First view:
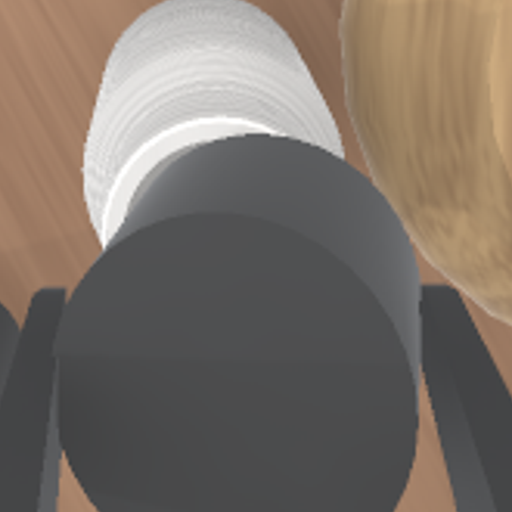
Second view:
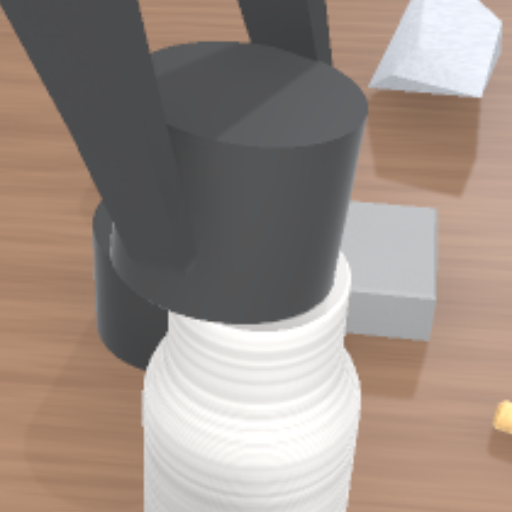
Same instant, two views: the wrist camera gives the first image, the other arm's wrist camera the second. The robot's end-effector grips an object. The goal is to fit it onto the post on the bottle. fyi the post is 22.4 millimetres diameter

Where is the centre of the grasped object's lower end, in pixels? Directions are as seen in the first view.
(267, 284)

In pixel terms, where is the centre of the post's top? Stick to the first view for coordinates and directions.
(221, 239)

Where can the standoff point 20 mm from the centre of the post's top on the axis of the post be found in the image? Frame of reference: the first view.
(231, 325)

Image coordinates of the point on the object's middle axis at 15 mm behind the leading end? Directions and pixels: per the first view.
(243, 354)

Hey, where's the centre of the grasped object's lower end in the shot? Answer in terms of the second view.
(221, 262)

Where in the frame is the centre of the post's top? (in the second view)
(259, 270)

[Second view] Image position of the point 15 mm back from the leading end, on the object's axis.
(238, 152)

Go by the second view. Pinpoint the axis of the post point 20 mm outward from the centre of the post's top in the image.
(267, 139)

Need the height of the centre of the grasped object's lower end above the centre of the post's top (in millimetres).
3

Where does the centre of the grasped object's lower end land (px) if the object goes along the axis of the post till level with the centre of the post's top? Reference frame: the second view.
(220, 279)

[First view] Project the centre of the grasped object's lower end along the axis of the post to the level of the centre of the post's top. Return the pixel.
(265, 273)

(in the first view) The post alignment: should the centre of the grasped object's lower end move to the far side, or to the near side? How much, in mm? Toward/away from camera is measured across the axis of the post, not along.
4 mm to the near side

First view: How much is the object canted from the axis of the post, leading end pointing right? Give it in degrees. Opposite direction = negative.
11

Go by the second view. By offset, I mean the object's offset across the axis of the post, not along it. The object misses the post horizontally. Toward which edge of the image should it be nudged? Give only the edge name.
right
